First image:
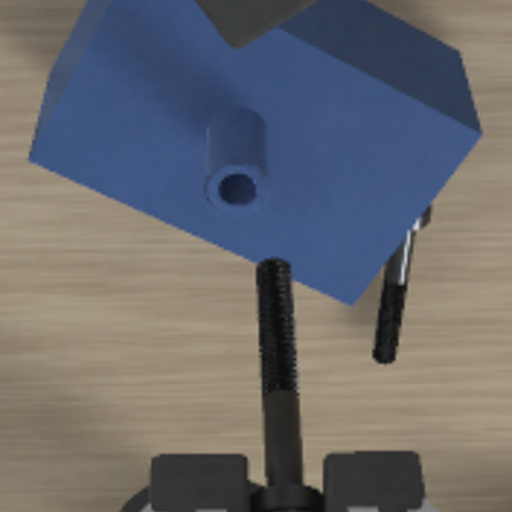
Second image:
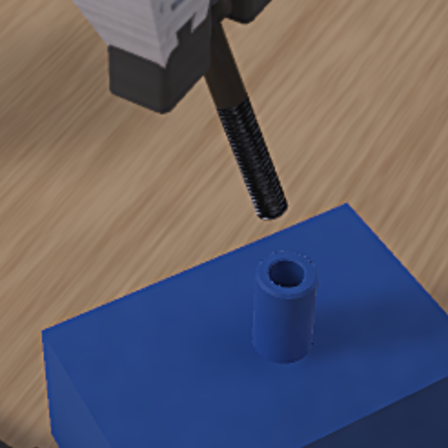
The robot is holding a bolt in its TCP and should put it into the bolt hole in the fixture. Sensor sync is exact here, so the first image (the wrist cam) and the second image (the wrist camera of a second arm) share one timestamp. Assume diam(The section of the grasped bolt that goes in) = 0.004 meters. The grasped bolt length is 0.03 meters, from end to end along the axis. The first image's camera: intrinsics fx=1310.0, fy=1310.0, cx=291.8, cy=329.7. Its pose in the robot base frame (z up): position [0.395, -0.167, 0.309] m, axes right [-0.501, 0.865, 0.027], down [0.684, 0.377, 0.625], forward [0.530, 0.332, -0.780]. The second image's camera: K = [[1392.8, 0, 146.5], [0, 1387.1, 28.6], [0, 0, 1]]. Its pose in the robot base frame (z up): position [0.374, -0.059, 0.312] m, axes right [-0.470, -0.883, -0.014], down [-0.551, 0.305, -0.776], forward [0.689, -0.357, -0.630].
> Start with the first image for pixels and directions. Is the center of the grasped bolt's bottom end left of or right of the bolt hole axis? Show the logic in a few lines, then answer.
Tip at (273, 267), bolt hole at (237, 190)
Gap along the axis ≈ 14.6 mm
Pushed straight in, it lands at (271, 194)
Its miss has a component of 34.4 px right
Scale that way ≈ 8.45 px/mm
Offset = 34.4 / 8.45 = 4.1 mm
=> right

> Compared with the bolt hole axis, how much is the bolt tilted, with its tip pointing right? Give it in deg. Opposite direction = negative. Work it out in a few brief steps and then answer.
Tip at (273, 267)
20 mm back along its center line: (282, 430)
If it were straight, that would be at (276, 387)
The difference has a component of 6.3 px right
At about 10.0 px/mm, that's 6.3 / 10.0 = 0.6 mm
Its tail end leans asin(0.6 / 20) = 2° that way, so its tip points left
=> -2

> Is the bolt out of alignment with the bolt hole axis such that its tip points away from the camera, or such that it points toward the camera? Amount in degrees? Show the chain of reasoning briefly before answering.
If it were straight, the bolt would be seen about 36° from end-on
It's seen about 57° from end-on
Its tail end leans 57 - 36 = 21° away from the camera, so its tip points toward the camera
=> toward, 21°

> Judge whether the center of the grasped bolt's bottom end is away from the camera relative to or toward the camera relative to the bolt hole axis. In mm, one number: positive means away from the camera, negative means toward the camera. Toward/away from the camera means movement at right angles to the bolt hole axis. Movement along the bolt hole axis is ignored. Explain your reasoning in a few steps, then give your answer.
The first image: tip at (273, 267), bolt hole at (237, 190)
The second image: tip at (272, 210), bolt hole at (286, 272)
Let g be the gap along the axis, d the offset away from the first image's camera, and s the offset to the right in the first image
s ≈ 4.1 mm
In the first image it looks 8.3 mm out along the axis: 0.54 g + 0.84 d - 0.02 s = 8.3
In the second image it looks -2.2 mm across the axis (right is positive): -0.91 d - 0.42 s = -2.2
Solving: g = 14.7 mm, d = 0.5 mm
=> 0.5
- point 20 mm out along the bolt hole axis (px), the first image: (236, 292)
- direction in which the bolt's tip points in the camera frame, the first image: [-0.05, -0.86, 0.51]
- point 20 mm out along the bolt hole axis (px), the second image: (295, 158)
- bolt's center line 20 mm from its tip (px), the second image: (220, 71)
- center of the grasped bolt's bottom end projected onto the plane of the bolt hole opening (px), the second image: (267, 292)

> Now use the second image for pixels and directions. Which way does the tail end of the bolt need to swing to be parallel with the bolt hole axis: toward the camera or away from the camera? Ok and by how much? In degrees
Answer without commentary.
toward, 8°

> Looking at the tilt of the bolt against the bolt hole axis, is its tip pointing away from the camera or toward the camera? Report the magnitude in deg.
toward, 8°
